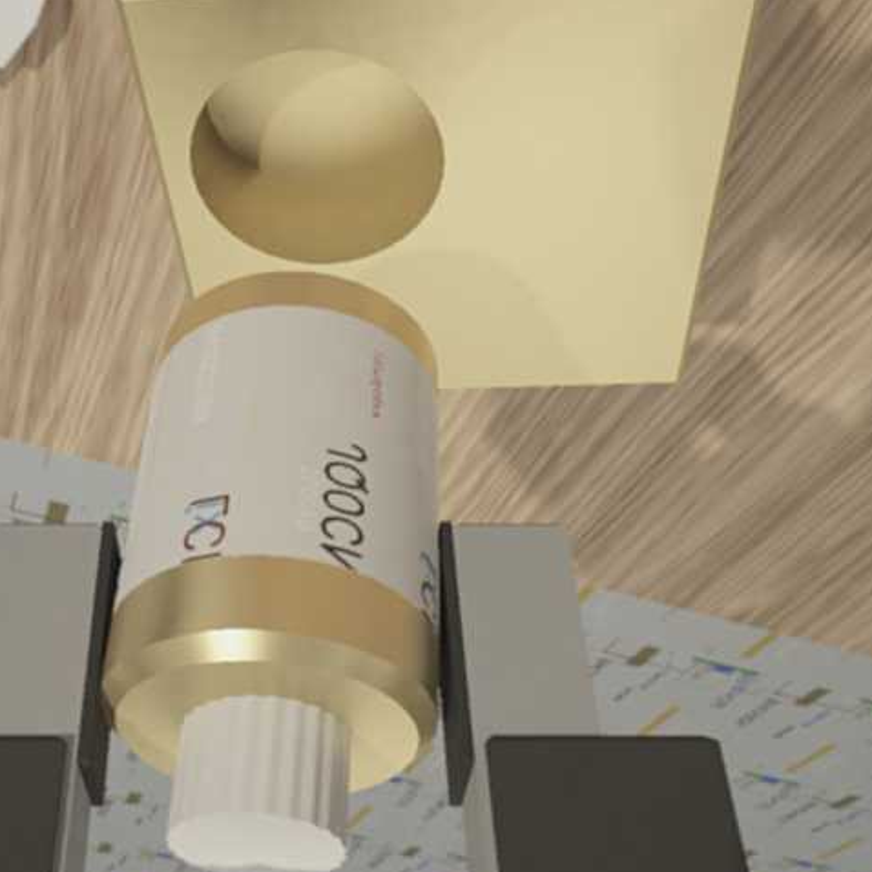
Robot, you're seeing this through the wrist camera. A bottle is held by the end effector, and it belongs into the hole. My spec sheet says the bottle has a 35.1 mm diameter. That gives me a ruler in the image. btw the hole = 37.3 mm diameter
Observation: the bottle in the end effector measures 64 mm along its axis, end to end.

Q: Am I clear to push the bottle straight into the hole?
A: Yes. It's lined up and straight, so slide it straight in.

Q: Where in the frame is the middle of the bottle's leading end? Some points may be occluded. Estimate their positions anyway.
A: (299, 365)

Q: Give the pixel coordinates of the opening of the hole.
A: (316, 166)

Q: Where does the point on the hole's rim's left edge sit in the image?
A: (189, 155)

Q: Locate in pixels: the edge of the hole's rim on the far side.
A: (307, 263)

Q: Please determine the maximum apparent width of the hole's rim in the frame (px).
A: 255 px

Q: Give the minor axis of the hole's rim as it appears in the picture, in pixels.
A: 213 px

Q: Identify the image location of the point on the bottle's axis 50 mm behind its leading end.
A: (268, 715)

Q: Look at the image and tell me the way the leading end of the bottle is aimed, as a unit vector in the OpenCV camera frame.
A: [0.07, -0.81, 0.58]

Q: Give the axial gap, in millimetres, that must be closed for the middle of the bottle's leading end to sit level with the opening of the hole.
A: 39.4 mm

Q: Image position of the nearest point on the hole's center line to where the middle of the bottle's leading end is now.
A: (299, 362)

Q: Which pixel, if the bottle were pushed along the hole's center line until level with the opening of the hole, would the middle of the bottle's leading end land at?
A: (316, 168)

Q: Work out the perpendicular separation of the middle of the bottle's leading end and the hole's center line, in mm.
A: 0.4 mm
